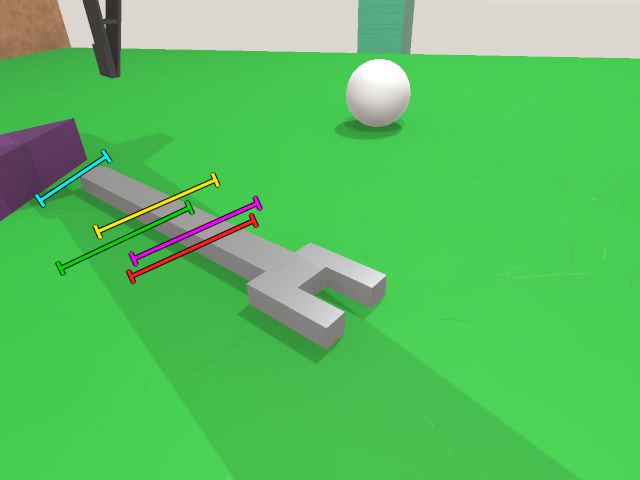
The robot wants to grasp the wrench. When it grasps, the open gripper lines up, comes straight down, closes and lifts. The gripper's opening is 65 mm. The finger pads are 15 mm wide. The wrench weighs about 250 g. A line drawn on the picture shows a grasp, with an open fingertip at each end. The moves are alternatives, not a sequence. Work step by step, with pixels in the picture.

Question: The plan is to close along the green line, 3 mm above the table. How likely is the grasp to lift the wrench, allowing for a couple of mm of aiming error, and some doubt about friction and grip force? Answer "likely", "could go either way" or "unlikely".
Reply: Open fingertips: (60, 268) and (189, 207)
Way in: clear.
The fingers overlap it by 6 mm from their tips.
Width at the pads: 17 mm
Once gripped, the pads press on it head-on.
Weight: about 250 g
Center of mass: (201, 231), 27 mm horizontally from the middle of where it's gripped
The pads can hold that.
Answer: likely

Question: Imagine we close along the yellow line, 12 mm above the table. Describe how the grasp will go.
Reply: Open fingertips: (97, 231) and (215, 179)
Way in: clear.
Between the pads: nothing. They close 3 mm short of it.
Answer: The fingers miss it, and close on air.
